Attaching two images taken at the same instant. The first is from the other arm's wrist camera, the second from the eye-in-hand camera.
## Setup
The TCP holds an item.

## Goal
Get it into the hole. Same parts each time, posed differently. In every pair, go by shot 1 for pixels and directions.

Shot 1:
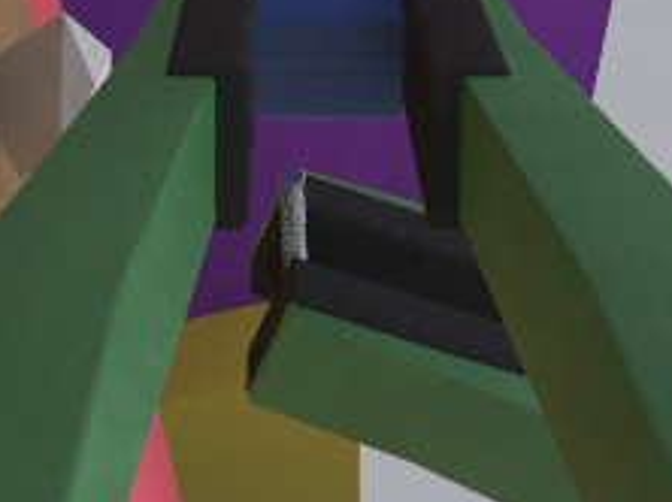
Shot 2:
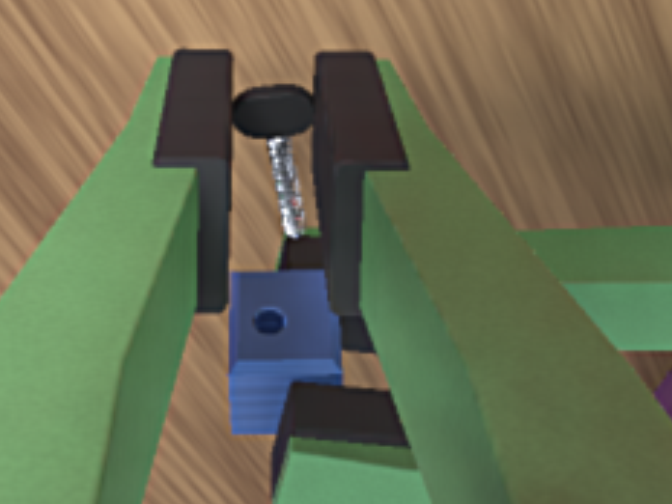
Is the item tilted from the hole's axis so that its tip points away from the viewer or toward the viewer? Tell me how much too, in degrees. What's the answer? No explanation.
7 degrees toward
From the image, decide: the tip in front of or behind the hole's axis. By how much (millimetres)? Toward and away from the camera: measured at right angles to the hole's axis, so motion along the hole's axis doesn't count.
5 mm in front
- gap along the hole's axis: 15 mm

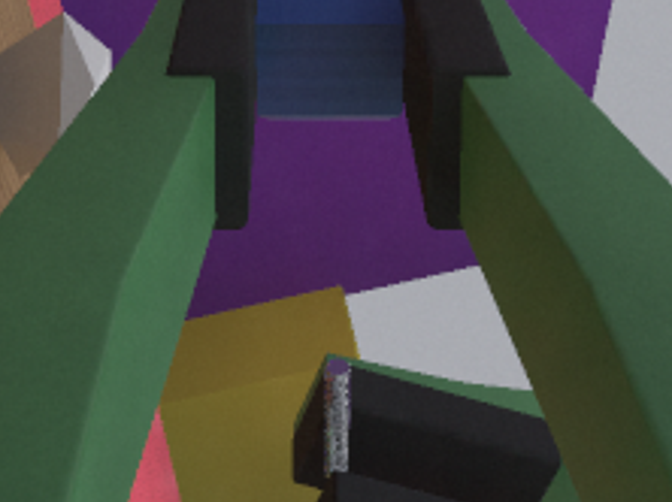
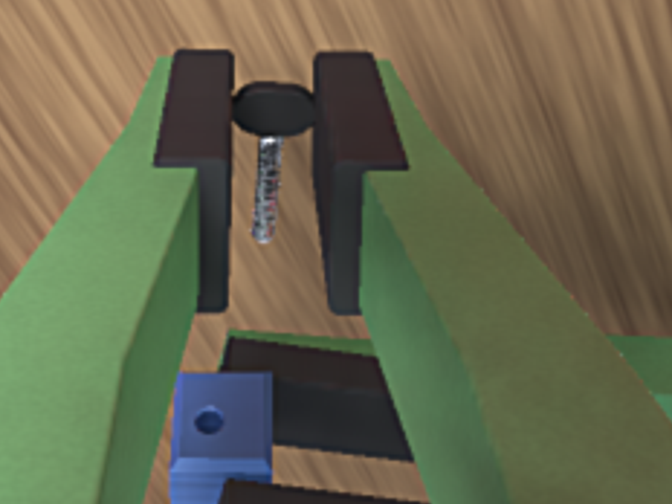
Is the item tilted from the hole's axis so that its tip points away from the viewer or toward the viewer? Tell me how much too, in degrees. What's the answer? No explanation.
3 degrees away
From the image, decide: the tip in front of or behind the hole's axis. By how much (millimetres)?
9 mm in front
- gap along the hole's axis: 49 mm
